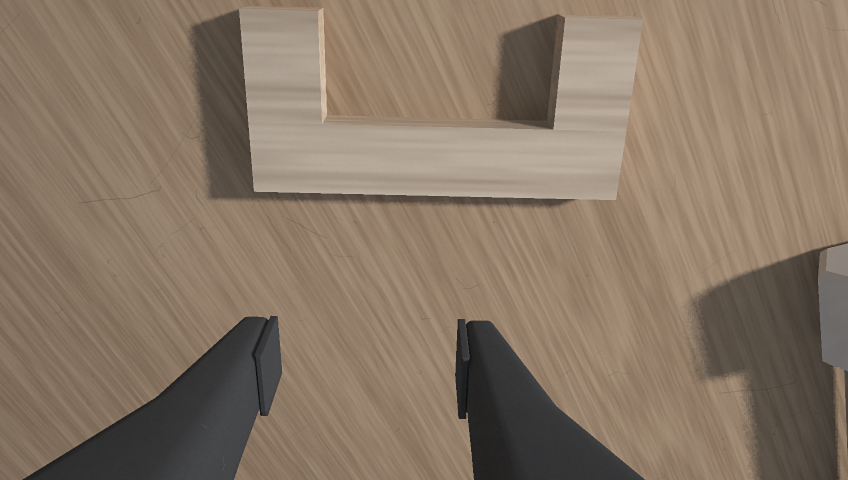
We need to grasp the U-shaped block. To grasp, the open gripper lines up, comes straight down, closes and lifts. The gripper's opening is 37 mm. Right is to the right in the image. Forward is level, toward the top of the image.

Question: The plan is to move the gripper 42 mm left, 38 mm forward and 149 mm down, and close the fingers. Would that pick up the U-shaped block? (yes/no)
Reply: yes

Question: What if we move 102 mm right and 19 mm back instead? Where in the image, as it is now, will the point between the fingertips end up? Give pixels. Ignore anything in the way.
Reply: [828, 417]

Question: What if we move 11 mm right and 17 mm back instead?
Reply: [420, 410]

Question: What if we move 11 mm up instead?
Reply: [364, 377]

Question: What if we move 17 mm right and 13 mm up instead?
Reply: [449, 383]

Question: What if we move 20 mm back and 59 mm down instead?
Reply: [385, 295]

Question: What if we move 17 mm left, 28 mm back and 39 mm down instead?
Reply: [321, 354]

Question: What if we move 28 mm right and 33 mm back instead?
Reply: [492, 467]
